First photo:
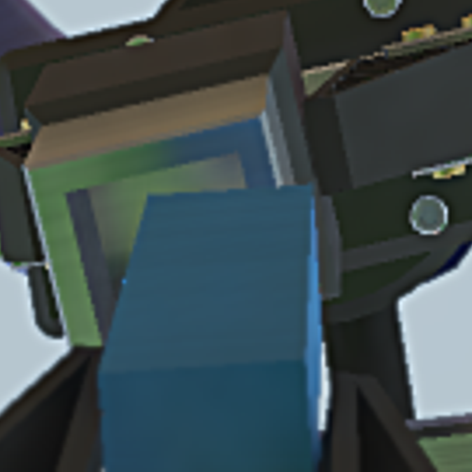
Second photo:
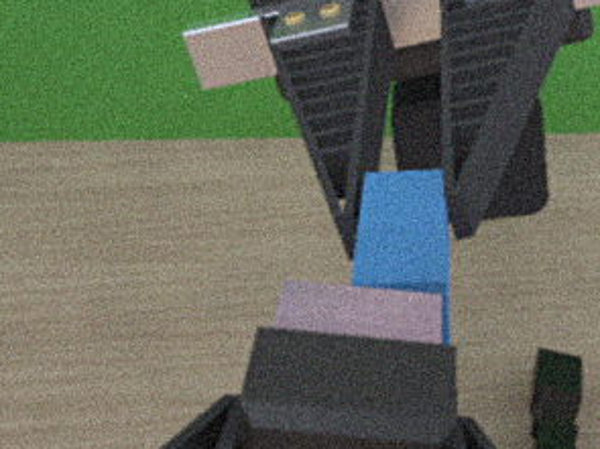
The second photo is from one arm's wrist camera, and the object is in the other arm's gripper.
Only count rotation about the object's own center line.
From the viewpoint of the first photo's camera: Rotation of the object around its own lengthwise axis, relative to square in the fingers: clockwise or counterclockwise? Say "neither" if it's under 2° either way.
counterclockwise
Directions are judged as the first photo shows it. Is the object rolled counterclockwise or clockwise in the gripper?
counterclockwise
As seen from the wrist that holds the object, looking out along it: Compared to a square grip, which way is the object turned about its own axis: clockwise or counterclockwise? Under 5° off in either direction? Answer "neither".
counterclockwise
